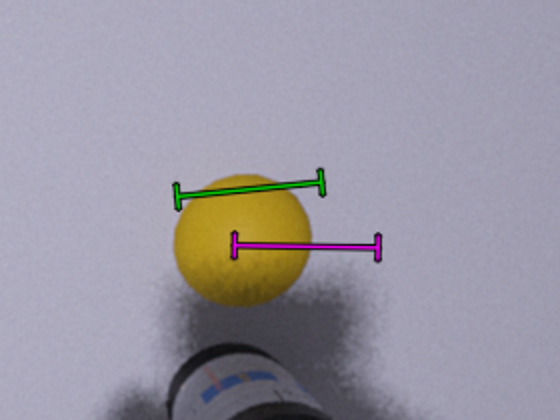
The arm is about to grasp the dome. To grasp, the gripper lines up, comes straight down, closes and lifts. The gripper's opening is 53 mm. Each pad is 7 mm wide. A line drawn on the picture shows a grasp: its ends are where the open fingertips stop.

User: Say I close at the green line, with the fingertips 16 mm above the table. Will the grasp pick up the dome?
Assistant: No.
